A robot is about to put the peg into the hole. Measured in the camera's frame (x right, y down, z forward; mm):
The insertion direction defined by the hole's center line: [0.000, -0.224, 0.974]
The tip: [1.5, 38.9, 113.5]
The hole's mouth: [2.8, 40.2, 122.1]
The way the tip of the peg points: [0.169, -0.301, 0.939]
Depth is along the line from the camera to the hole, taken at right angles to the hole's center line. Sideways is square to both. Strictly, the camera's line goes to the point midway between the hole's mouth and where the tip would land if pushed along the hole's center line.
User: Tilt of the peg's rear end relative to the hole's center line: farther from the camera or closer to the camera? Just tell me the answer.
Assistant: farther
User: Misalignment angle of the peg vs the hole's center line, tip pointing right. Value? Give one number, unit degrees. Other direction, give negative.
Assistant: 10
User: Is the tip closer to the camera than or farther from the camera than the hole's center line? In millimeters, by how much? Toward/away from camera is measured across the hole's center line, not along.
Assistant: closer, 3 mm
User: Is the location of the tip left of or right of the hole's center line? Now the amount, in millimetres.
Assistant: left, 1 mm
